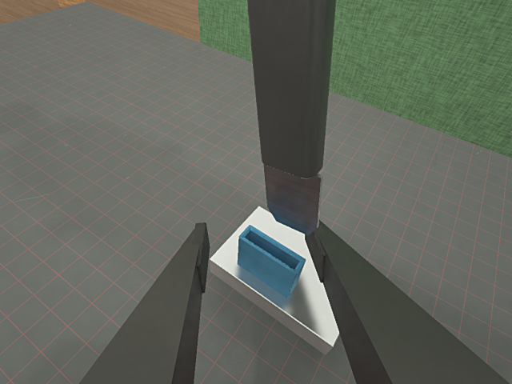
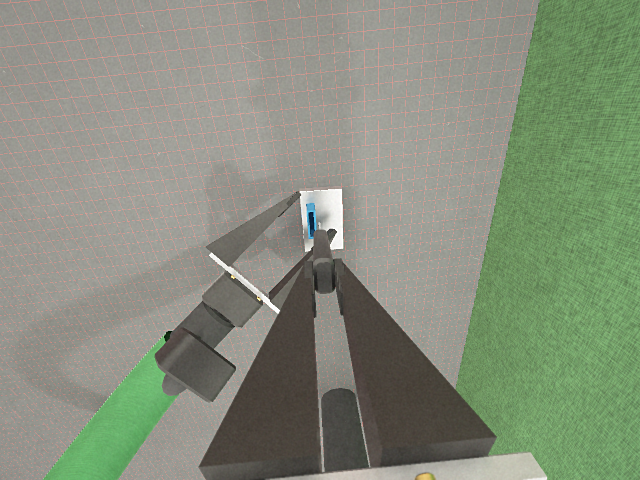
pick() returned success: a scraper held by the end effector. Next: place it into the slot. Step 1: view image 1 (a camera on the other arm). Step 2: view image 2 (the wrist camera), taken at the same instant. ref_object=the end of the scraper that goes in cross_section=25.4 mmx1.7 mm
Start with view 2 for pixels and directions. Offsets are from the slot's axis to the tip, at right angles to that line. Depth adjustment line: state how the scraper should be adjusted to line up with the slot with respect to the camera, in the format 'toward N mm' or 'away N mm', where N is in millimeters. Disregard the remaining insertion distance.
toward 5 mm
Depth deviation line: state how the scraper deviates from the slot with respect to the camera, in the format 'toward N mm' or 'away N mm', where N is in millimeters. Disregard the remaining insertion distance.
away 5 mm
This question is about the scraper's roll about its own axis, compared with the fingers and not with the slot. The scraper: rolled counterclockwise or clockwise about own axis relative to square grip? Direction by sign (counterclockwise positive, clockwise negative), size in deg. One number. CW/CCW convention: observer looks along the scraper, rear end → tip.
0
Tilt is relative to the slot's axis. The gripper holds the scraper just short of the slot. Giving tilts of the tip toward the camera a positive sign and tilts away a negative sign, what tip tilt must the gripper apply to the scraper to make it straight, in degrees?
+11°
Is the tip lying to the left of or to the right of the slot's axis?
right
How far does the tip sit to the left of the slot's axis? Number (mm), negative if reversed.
-8
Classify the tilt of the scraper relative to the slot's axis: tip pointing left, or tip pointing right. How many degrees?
1° right
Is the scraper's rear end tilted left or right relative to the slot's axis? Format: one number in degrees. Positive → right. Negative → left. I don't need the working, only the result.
-1
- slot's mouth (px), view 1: [271, 248]
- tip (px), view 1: [292, 227]
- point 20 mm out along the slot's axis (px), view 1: [276, 223]
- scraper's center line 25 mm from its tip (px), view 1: [291, 188]
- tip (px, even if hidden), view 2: [319, 232]
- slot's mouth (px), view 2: [311, 224]
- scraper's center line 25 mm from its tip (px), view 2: [320, 238]
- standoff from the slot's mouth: 12 mm
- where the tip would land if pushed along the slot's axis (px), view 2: [319, 228]
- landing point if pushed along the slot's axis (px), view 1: [288, 241]
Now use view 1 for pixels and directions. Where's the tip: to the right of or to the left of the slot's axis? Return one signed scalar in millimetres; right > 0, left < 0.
7
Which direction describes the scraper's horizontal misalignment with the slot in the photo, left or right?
Right
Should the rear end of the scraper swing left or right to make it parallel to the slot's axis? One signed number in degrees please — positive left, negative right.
-10
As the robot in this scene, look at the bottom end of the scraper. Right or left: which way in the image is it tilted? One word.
right
